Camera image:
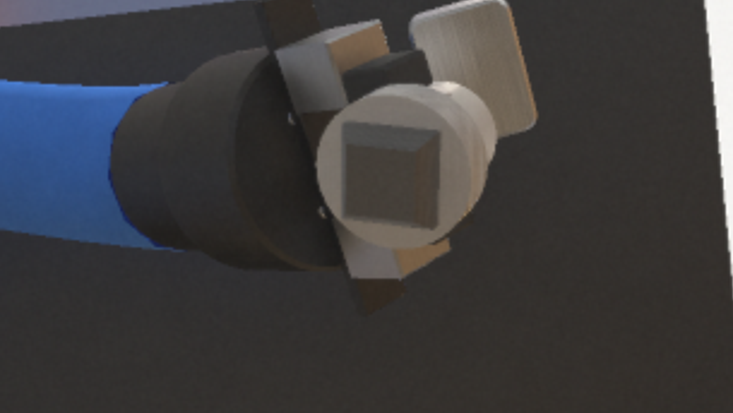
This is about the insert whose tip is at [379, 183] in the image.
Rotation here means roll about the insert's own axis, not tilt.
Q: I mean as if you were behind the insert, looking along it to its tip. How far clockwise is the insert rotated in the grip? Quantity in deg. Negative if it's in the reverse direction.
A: -19
